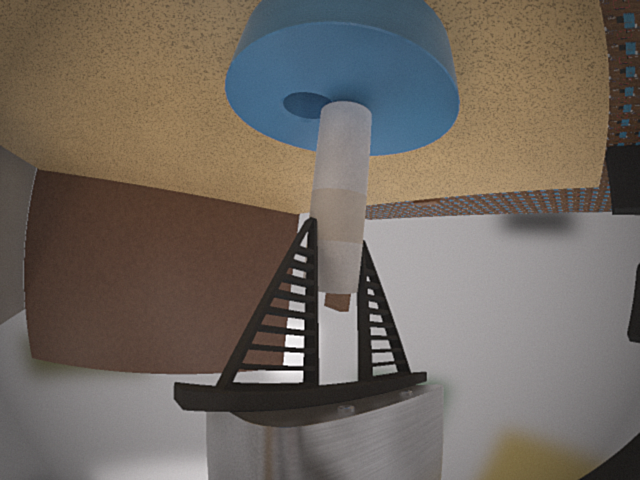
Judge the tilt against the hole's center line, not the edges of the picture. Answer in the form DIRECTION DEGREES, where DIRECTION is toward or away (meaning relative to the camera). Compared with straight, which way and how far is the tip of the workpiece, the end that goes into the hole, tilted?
toward 2
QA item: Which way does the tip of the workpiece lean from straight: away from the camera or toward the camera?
The tip leans 2° toward the camera.
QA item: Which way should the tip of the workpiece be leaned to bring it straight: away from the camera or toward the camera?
The tip should be leaned 2° away from the camera.
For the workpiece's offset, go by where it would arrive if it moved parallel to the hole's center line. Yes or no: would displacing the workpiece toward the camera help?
No
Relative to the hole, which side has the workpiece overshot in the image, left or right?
Right
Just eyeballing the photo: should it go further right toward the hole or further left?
It should go further left.
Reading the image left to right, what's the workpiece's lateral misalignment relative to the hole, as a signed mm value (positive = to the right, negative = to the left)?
+20.2 mm
